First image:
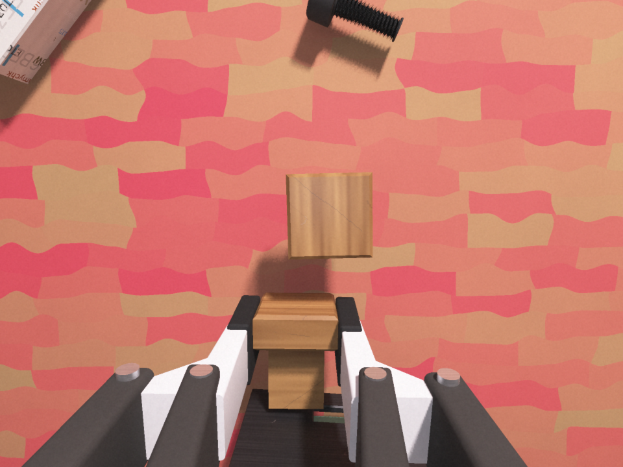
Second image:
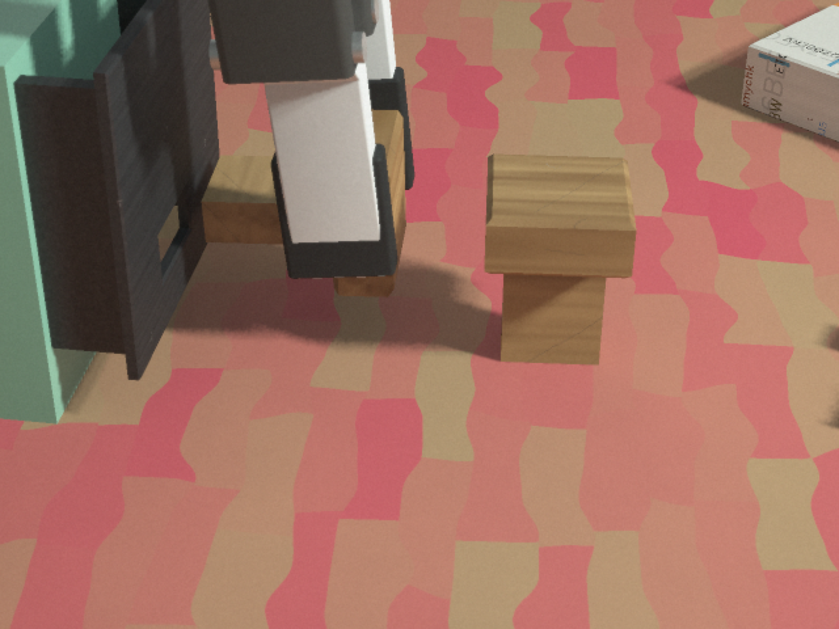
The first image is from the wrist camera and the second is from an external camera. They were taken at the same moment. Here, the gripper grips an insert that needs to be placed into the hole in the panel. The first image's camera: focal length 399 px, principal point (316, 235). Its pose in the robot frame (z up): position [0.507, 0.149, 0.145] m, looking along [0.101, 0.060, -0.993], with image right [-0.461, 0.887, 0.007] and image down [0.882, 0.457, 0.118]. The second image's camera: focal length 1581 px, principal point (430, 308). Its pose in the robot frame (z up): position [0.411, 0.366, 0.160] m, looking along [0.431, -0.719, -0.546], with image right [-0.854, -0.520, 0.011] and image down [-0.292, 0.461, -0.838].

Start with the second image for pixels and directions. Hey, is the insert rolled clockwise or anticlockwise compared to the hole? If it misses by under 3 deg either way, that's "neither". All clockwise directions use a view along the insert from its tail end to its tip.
neither
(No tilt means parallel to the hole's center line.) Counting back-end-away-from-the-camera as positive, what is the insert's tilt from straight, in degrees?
2 degrees
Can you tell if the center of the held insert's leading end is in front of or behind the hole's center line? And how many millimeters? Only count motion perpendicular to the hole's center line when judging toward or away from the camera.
13.3 mm behind
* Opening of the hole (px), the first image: (341, 414)
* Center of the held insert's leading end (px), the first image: (296, 401)
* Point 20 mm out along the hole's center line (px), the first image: (346, 355)
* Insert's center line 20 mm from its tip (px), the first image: (297, 343)
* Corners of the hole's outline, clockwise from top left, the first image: (313, 405), (367, 408), (371, 423), (313, 420)
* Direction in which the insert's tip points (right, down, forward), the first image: [-0.01, 0.99, 0.15]
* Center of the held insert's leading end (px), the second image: (213, 197)
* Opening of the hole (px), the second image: (175, 232)
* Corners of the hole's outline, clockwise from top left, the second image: (187, 184), (191, 228), (163, 282), (159, 236)
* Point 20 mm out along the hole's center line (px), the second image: (291, 241)
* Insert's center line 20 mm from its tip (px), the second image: (324, 200)
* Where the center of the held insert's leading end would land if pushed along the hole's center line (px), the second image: (198, 196)
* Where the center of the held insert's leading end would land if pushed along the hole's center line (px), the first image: (296, 409)
